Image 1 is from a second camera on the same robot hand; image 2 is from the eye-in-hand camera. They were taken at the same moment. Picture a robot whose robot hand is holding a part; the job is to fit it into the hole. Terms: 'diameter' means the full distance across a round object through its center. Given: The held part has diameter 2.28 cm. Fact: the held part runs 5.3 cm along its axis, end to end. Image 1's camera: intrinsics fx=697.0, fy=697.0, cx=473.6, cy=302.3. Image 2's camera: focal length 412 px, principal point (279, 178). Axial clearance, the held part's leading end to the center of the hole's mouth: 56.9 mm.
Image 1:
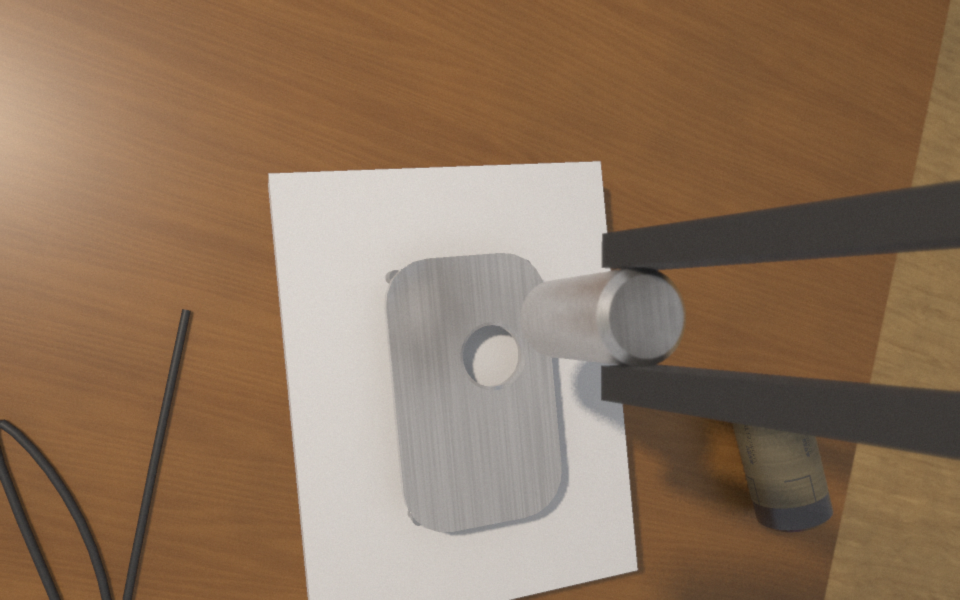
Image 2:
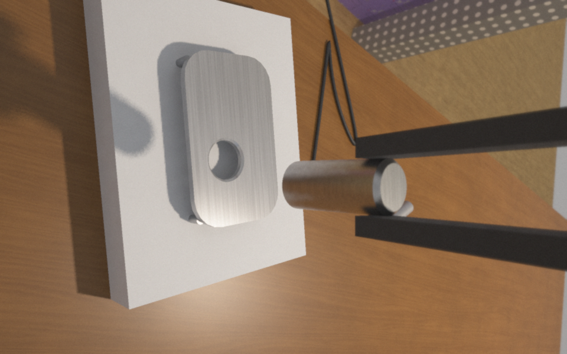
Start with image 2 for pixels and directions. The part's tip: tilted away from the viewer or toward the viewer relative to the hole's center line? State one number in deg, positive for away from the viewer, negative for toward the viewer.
0

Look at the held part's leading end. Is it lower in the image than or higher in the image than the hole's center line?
lower

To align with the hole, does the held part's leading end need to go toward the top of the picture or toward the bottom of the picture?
up

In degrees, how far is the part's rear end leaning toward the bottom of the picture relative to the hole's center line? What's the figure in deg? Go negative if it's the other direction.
1
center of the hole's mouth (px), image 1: (493, 356)
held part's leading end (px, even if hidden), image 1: (554, 318)
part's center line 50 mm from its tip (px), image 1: (640, 316)
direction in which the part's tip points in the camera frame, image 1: [-0.28, 0.03, 0.96]
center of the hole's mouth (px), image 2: (226, 159)
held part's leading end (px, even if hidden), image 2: (296, 184)
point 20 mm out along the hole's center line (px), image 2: (248, 158)
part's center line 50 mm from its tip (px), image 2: (387, 187)
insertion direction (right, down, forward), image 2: [-0.68, 0.01, 0.73]
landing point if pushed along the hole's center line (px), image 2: (226, 184)
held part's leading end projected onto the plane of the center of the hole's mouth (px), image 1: (493, 317)

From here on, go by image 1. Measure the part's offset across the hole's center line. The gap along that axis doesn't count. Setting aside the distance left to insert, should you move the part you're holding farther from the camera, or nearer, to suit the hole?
Farther

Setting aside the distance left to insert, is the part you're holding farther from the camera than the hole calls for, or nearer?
Nearer
